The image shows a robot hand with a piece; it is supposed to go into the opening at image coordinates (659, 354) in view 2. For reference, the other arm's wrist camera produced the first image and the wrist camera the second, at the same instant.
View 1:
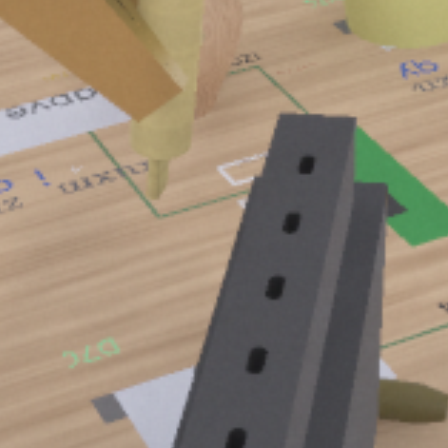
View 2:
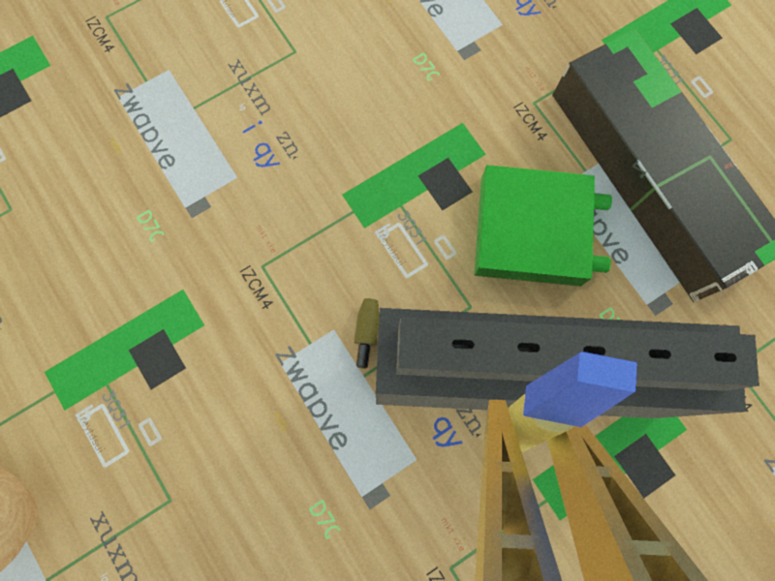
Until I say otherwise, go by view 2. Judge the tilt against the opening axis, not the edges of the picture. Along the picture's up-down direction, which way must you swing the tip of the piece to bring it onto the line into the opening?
Upward
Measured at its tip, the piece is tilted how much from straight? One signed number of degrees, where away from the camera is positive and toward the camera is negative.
-3°
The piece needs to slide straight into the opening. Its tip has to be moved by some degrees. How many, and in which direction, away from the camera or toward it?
3 degrees, away from the camera.
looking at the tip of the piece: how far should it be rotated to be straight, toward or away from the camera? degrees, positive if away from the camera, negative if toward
+3°
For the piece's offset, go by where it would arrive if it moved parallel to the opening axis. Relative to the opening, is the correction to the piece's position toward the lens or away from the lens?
Away from the lens
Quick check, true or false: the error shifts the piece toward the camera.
True
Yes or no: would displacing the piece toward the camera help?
No
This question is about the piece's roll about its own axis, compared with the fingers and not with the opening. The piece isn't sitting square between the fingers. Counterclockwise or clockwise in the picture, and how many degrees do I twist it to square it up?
Counterclockwise, 8°
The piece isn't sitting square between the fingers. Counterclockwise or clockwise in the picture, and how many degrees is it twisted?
Clockwise, 8°
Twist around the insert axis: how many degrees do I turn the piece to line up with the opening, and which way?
8°, counterclockwise
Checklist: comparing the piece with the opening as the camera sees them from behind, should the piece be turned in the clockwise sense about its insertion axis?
No
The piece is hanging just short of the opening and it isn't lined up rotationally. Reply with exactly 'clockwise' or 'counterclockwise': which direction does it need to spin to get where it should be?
counterclockwise
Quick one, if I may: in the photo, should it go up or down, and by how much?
Up, 14.9 mm
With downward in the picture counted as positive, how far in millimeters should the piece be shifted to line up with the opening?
-14.9 mm
